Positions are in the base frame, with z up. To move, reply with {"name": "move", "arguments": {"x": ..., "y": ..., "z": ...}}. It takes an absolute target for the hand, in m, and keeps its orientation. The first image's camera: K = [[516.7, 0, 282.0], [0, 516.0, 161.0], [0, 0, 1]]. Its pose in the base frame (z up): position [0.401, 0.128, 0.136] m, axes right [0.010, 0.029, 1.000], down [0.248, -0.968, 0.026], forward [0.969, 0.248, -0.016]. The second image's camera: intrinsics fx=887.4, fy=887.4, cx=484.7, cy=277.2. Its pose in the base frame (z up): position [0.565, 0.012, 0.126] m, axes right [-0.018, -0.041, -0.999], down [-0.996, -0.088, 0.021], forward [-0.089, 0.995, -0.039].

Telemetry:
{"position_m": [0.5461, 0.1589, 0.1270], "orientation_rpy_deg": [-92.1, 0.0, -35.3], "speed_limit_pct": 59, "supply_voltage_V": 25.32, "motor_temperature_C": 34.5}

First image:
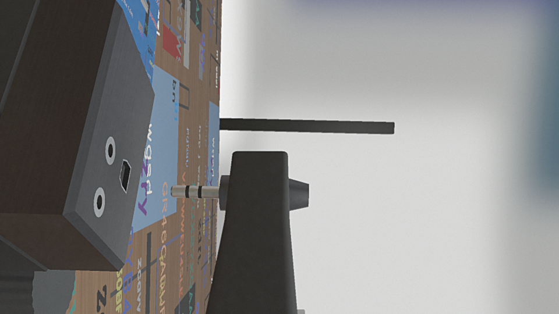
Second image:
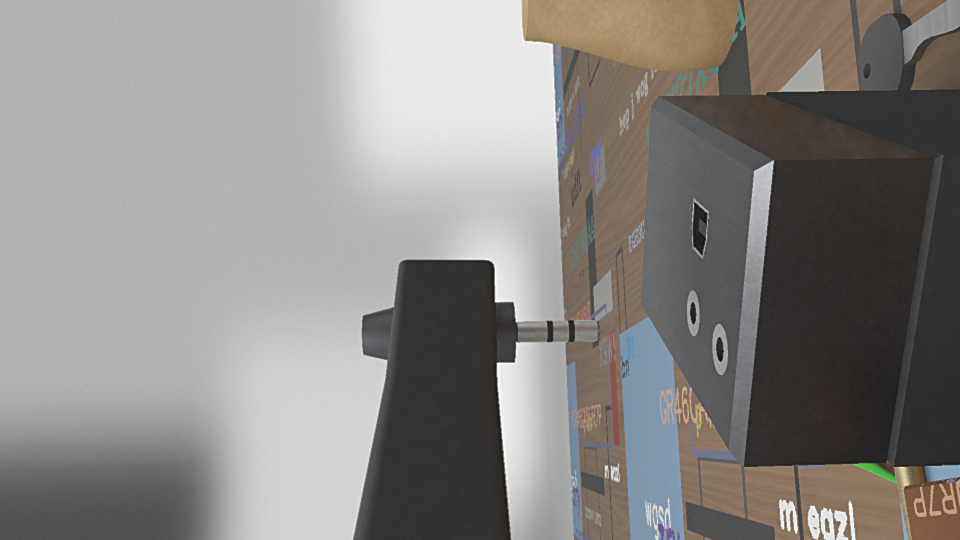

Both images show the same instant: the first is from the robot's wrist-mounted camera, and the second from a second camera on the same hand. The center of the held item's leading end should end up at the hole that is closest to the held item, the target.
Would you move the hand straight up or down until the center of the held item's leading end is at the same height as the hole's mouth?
{"name": "move", "arguments": {"x": 0.5461, "y": 0.1589, "z": 0.1082}}
